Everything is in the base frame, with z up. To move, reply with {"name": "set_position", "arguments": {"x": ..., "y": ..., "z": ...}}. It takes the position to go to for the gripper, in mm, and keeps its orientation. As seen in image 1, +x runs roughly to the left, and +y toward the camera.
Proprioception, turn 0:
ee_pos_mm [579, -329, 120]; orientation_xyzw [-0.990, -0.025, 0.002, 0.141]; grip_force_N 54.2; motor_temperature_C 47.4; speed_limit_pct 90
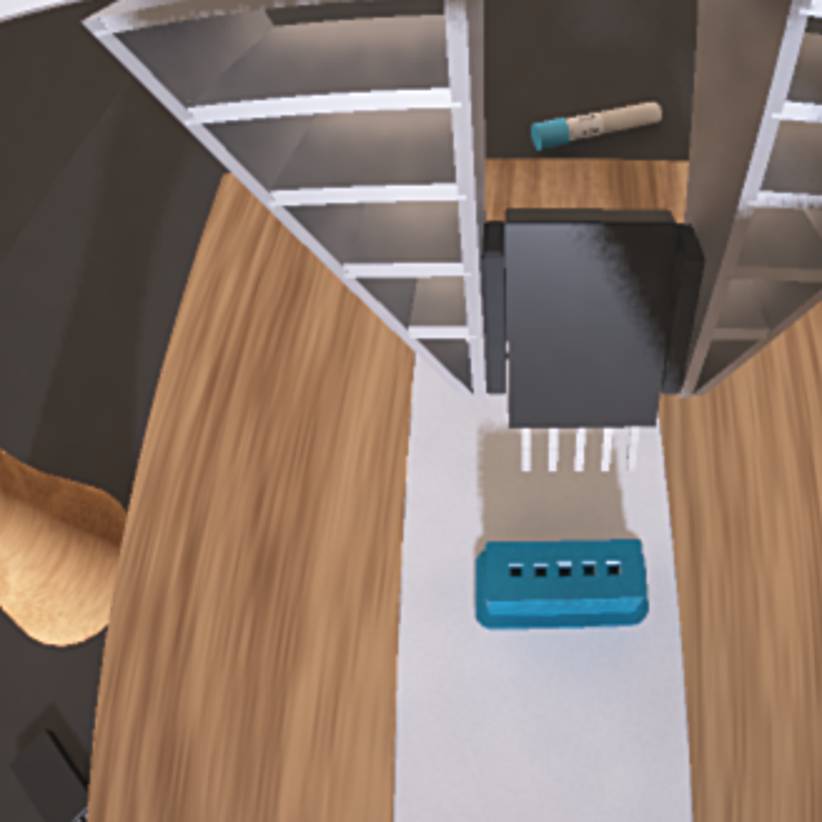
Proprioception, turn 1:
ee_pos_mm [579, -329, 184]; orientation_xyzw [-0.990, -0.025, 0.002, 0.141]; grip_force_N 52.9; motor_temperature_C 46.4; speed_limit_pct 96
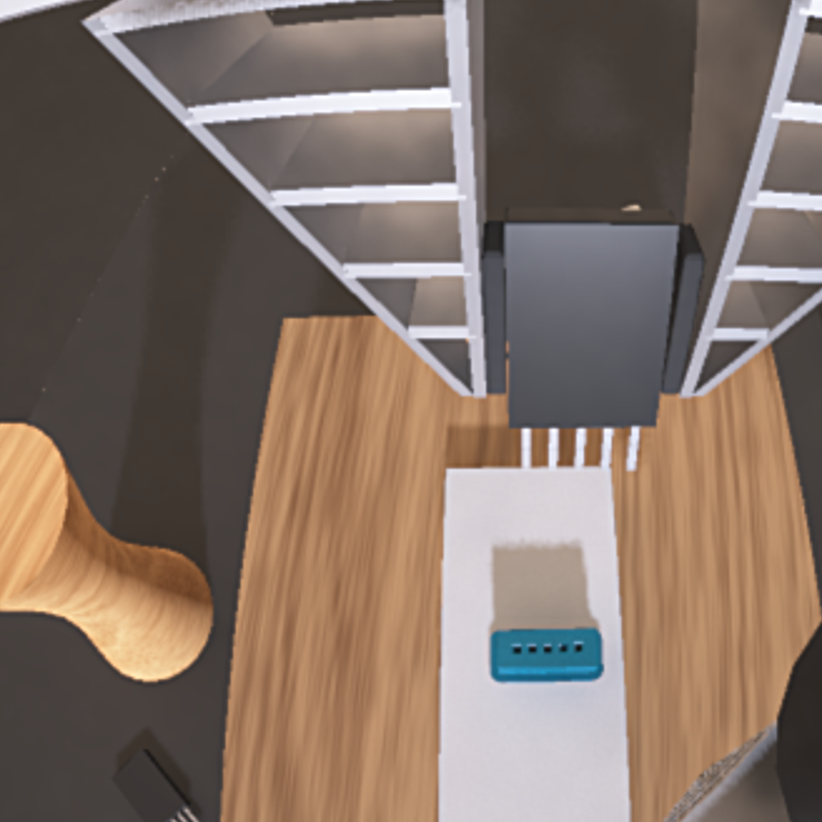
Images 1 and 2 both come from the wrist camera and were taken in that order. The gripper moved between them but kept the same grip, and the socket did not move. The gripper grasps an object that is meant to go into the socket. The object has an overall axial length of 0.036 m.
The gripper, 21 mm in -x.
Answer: {"name": "set_position", "arguments": {"x": 558, "y": -329, "z": 184}}
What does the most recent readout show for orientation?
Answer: [-0.990, -0.025, 0.002, 0.141]
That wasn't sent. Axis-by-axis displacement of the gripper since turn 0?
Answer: [0, 0, 64]
